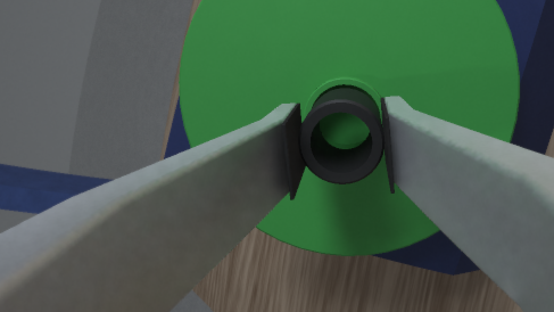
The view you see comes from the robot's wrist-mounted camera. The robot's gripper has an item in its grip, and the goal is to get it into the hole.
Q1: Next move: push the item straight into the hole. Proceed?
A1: Yes. It's lined up and straight, so slide it straight in.
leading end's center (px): (344, 124)
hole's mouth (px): (345, 119)
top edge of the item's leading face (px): (344, 88)
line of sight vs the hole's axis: 9°
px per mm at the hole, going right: 2.9
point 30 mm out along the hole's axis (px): (341, 136)
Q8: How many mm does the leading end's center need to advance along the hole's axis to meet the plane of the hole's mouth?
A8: Can't tell exactly from nearly end-on: about 5 to 24 mm. A side view would settle it.
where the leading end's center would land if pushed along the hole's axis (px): (345, 120)
